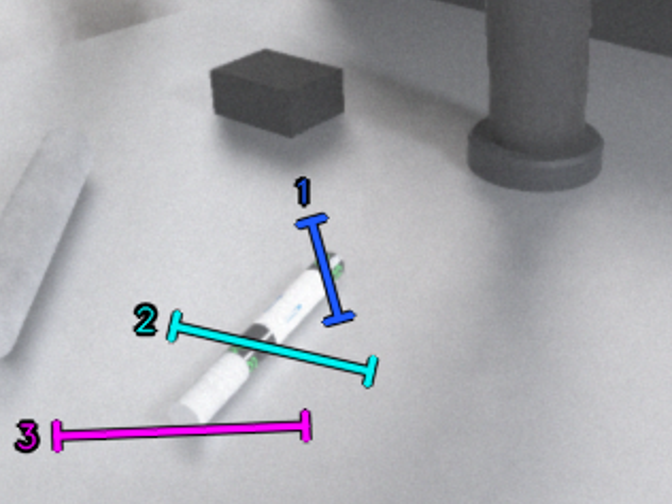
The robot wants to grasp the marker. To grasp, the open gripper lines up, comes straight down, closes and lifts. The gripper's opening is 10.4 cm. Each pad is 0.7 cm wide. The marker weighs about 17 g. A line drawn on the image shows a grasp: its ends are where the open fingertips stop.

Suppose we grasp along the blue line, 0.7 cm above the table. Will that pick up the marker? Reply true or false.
false
